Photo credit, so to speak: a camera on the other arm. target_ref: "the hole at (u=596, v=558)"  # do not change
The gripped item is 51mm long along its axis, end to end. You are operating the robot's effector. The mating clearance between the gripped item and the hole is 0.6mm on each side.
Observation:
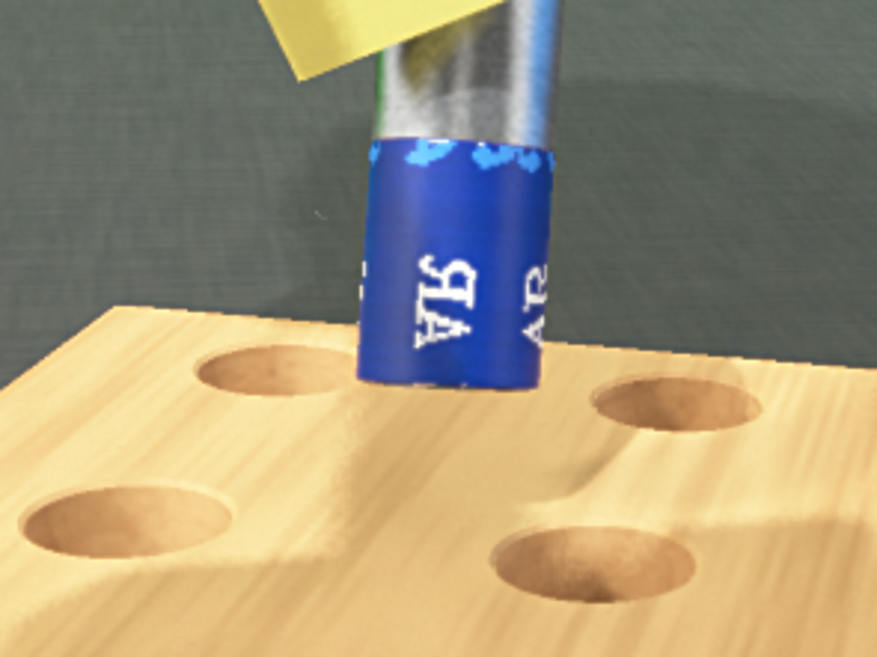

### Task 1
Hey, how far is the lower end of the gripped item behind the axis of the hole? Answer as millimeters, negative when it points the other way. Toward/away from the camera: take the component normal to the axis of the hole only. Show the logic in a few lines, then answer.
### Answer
Bottom at (447, 387), hole at (596, 558)
Gap along the axis ≈ 11.1 mm
Pushed straight in, it lands at (445, 518)
Its miss has a component of 40.5 px away from the viewer
Scale that way ≈ 5.01 px/mm
Offset = 40.5 / 5.01 = 8.1 mm
So: 8.1
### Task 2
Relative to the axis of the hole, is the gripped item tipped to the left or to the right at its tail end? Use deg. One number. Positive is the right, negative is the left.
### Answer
2
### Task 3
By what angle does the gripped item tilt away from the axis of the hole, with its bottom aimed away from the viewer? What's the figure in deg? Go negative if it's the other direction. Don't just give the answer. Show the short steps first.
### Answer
If it were straight, the gripped item would be seen about 70° from end-on
It's seen about 88° from end-on
Its tail end leans 88 - 70 = 18° away from the viewer, so its bottom points toward the viewer
So: -18
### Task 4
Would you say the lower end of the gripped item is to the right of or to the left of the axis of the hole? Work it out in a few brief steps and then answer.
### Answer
Bottom at (447, 387), hole at (596, 558)
Gap along the axis ≈ 11.1 mm
Pushed straight in, it lands at (445, 518)
Its miss has a component of 152.0 px to the left
Scale that way ≈ 12.87 px/mm
Offset = 152.0 / 12.87 = 11.8 mm
So: Left
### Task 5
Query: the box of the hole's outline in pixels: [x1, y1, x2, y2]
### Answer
[496, 520, 696, 600]
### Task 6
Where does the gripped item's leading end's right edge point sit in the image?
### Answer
(539, 391)
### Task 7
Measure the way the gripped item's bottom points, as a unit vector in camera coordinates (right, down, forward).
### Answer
[-0.05, 1.00, -0.05]
